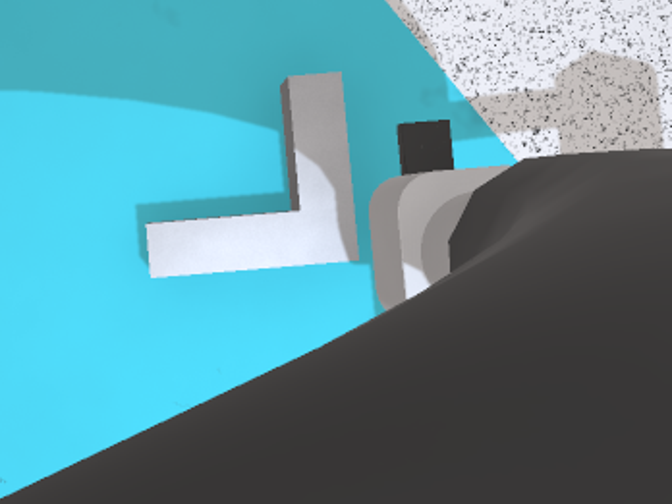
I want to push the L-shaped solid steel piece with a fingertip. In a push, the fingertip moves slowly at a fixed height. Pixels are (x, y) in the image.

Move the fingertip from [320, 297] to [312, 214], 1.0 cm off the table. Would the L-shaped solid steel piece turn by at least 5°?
Yes
